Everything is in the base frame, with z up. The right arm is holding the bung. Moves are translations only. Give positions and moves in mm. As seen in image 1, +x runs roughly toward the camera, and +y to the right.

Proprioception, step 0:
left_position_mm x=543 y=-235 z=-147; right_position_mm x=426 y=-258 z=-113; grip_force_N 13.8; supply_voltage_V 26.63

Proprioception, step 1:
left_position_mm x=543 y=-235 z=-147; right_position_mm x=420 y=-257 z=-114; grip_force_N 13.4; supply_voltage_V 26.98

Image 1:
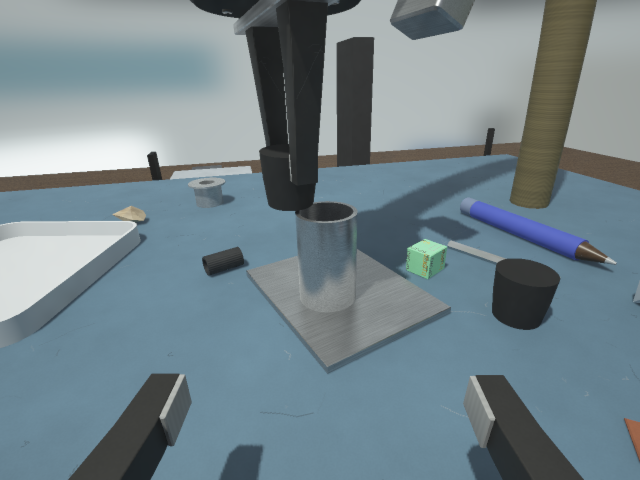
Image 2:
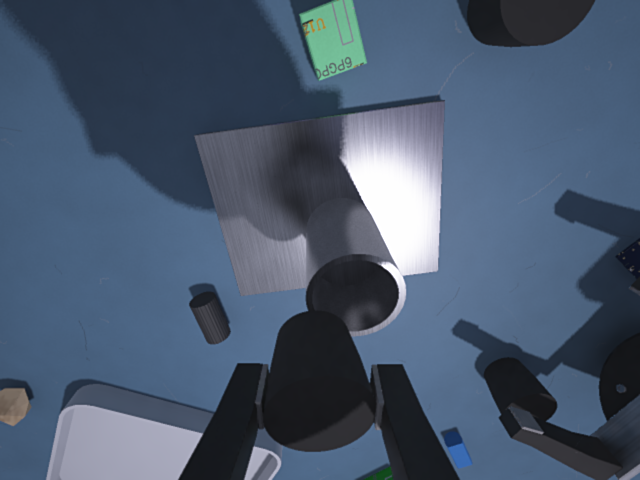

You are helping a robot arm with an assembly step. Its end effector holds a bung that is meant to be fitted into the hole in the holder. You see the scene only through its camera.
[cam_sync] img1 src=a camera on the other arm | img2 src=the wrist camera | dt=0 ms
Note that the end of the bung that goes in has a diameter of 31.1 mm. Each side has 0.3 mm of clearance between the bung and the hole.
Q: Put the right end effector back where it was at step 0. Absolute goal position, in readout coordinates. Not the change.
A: x=426 y=-258 z=-113
